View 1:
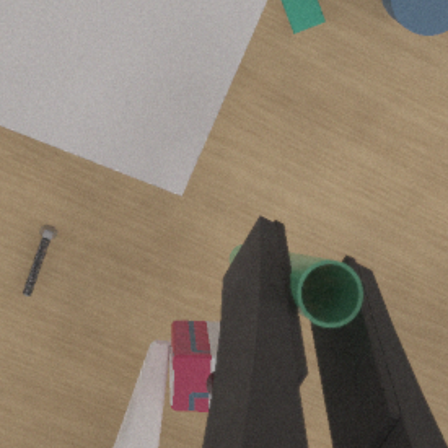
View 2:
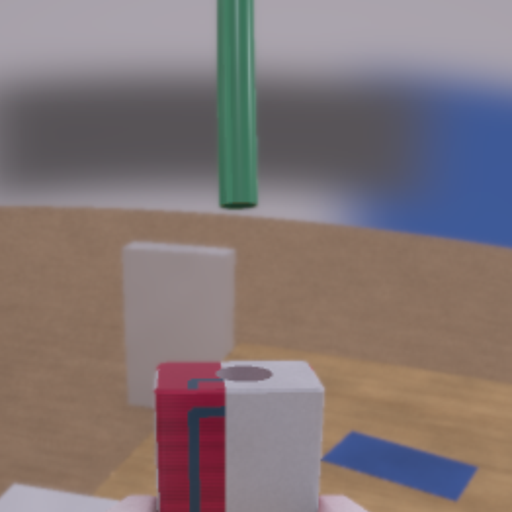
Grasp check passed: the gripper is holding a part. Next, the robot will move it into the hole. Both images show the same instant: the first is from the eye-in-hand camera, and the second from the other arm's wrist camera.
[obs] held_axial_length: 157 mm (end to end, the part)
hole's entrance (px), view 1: (222, 384)
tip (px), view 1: (244, 259)
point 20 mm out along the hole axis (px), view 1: (226, 411)
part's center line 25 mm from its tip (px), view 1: (251, 262)
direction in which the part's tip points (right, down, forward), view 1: [-0.04, 0.16, 0.99]
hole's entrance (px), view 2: (244, 373)
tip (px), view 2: (238, 206)
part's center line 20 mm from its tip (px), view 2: (236, 123)
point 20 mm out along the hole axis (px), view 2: (246, 258)
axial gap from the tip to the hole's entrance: 26.2 mm
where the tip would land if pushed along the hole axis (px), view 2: (236, 318)
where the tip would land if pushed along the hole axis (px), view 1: (237, 235)

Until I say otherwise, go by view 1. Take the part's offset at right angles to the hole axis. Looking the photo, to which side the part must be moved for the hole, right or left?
Left

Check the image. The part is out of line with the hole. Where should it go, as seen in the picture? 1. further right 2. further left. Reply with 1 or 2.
2

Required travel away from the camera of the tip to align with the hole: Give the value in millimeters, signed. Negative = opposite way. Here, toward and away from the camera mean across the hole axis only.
44.8

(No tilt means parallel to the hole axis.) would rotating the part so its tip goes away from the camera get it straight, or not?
no

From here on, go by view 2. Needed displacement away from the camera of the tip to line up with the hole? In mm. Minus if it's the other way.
-47.0
